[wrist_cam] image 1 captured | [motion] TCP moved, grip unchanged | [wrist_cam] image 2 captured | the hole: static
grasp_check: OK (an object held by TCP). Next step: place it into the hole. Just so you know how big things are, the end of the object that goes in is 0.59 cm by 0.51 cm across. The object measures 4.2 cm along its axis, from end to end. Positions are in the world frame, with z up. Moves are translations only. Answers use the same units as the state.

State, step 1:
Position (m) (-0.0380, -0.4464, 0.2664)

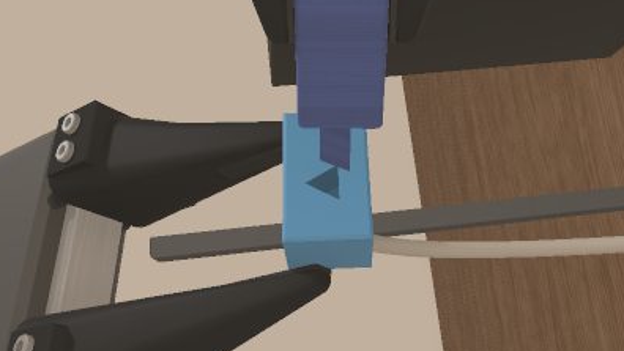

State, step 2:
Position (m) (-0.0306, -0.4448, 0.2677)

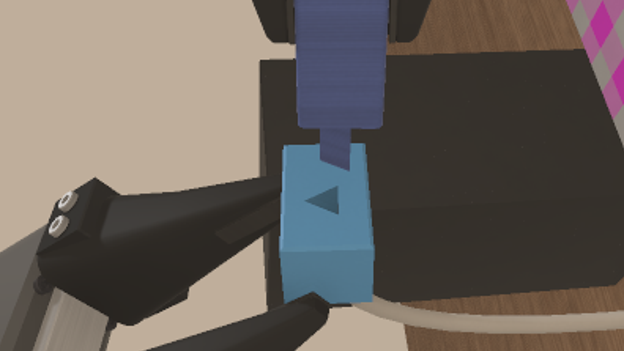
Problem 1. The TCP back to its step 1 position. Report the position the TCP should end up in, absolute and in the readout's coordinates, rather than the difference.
(-0.0380, -0.4464, 0.2664)
